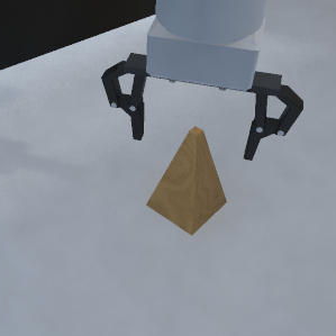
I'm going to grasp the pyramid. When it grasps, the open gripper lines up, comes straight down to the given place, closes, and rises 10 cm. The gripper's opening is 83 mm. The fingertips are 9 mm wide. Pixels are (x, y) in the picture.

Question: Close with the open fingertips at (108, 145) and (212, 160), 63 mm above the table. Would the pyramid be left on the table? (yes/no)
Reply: yes
